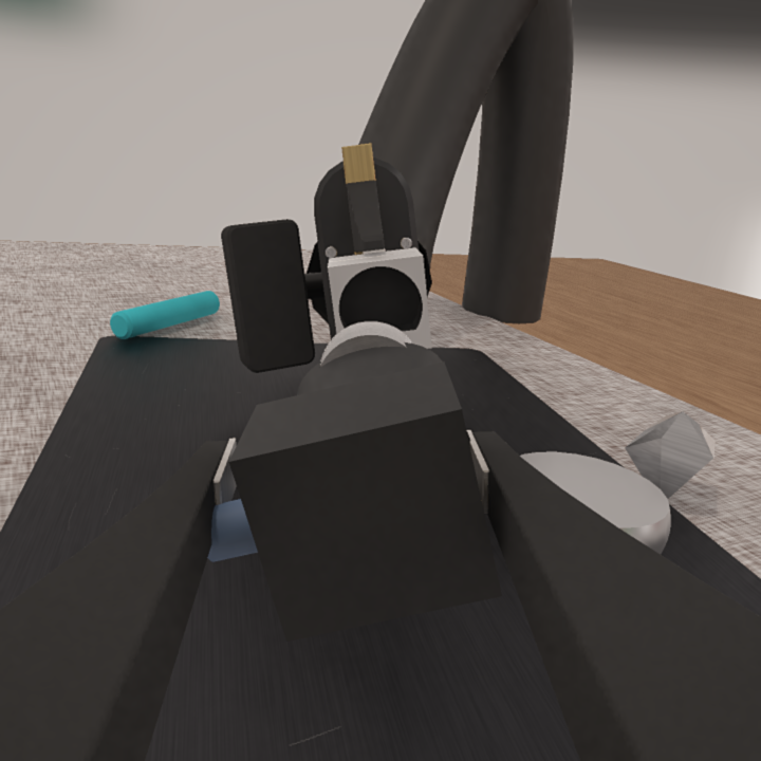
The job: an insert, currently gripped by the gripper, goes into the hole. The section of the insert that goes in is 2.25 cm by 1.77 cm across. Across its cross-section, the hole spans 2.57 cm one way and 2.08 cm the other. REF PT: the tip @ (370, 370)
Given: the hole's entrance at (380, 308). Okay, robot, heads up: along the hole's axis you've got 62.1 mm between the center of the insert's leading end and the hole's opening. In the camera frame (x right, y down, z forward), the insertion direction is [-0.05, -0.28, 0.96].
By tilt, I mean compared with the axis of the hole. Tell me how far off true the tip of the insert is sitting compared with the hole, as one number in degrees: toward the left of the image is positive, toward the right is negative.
-2.2°
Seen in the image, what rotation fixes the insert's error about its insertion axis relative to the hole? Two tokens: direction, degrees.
clockwise 6.7
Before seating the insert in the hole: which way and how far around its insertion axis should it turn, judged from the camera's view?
clockwise 6.7°
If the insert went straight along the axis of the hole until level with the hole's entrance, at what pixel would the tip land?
(363, 316)
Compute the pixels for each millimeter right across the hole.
3.3
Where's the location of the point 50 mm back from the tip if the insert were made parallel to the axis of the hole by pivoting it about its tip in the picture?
(382, 456)
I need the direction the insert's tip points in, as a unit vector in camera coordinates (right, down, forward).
[-0.01, -0.28, 0.96]
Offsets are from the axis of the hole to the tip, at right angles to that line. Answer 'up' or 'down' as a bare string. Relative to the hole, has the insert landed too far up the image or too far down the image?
down
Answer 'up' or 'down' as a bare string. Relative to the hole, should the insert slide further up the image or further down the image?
up
